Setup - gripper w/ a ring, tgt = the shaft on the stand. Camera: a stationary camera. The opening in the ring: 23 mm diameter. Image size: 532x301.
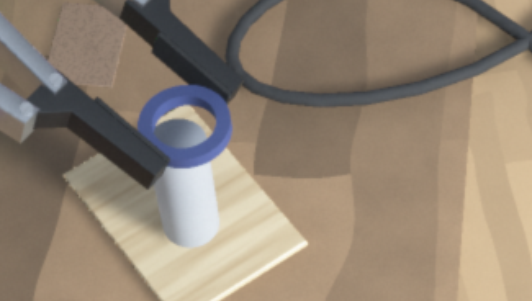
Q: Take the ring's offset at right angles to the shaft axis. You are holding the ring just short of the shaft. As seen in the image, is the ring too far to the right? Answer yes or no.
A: Yes
